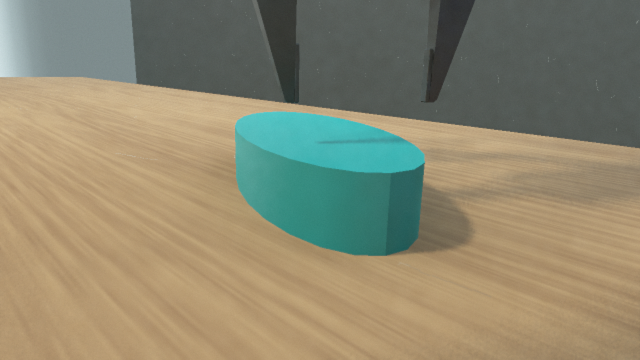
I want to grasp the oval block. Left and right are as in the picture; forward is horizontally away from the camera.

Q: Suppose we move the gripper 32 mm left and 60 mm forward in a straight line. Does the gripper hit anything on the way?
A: No
